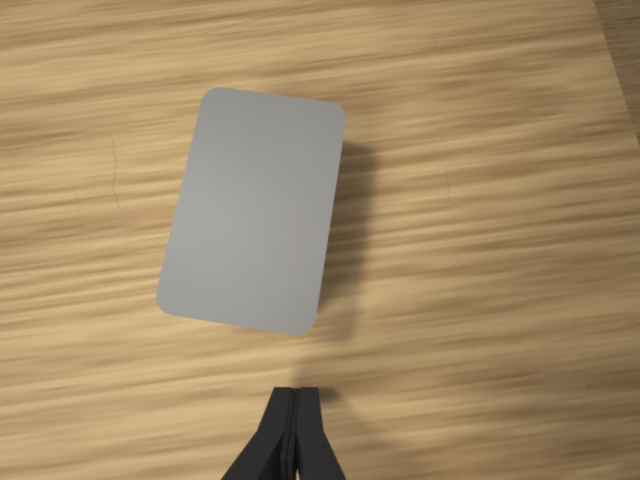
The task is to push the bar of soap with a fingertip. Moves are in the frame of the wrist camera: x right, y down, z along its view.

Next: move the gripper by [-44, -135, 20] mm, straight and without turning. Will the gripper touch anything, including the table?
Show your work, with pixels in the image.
Path of the gripper's tip: [296, 404] to [203, 76]
Height above the table: 7 mm to 7 mm
After 24 mm, a finger hits the bar of soap at [296, 325].
Answer: Yes

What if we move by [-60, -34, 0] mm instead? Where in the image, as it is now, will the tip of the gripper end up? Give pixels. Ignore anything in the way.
[137, 313]

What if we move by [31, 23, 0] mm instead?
[378, 466]

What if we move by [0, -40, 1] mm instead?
[296, 296]
